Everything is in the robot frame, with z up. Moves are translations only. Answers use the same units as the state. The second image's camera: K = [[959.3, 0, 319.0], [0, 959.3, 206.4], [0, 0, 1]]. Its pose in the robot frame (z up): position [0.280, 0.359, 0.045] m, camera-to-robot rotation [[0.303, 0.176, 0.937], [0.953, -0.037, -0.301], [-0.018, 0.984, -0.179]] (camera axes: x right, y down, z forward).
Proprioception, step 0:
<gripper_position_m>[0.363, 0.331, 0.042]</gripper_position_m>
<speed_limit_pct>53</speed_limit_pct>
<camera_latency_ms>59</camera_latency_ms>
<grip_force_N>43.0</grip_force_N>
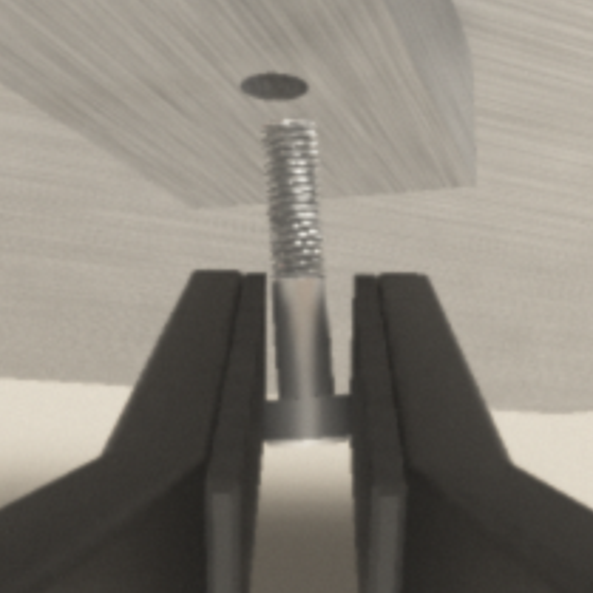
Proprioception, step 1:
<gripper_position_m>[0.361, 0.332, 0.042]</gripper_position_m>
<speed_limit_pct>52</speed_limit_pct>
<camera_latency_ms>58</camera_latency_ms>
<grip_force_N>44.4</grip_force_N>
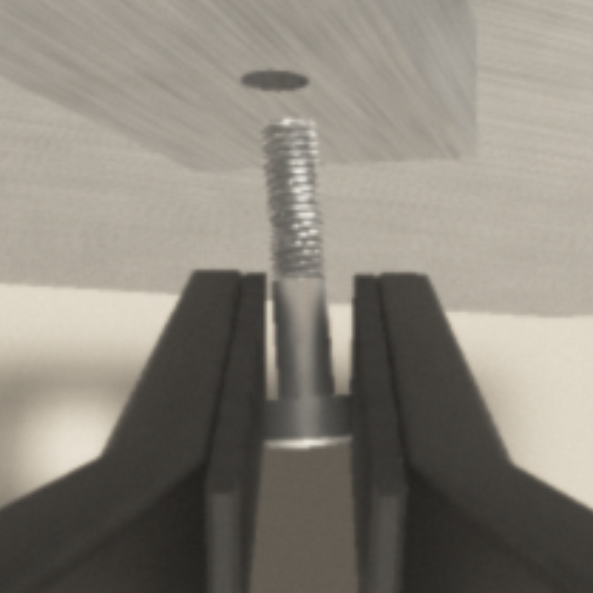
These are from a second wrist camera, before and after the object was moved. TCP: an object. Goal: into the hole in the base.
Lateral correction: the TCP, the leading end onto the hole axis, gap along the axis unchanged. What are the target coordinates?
[0.364, 0.330, 0.042]
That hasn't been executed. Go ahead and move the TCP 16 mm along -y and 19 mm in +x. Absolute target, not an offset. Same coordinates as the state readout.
[0.380, 0.316, 0.042]
